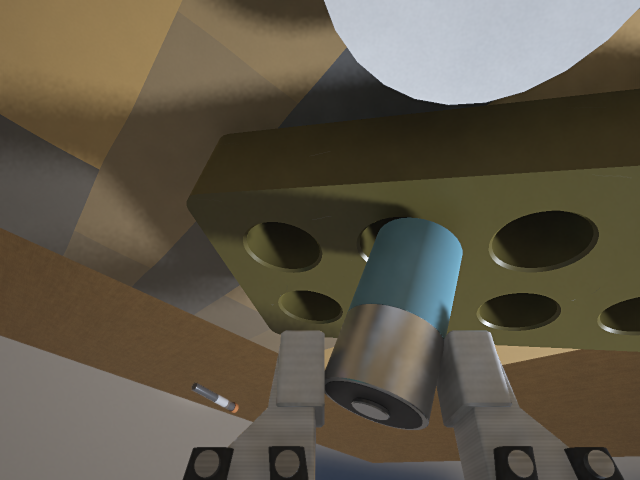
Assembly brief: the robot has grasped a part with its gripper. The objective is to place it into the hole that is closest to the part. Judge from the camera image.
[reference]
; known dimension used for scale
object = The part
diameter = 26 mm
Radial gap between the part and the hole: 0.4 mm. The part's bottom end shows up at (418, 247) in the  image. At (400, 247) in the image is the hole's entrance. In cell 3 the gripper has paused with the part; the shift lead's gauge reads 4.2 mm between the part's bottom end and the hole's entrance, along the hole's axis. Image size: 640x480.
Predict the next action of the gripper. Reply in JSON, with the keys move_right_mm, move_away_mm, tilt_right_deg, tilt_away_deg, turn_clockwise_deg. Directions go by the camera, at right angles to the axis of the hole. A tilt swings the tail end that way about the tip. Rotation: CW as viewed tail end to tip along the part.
{"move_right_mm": -5.5, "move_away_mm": 5.3, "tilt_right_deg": 12, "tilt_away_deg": 1, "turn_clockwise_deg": 0}
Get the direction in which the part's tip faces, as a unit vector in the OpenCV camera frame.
[0.36, -0.74, 0.57]
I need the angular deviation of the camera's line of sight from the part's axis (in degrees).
50°
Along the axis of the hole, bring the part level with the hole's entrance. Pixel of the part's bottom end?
(418, 236)
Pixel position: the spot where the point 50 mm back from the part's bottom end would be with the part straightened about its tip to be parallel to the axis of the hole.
(418, 418)
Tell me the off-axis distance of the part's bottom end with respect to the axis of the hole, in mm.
7.6 mm
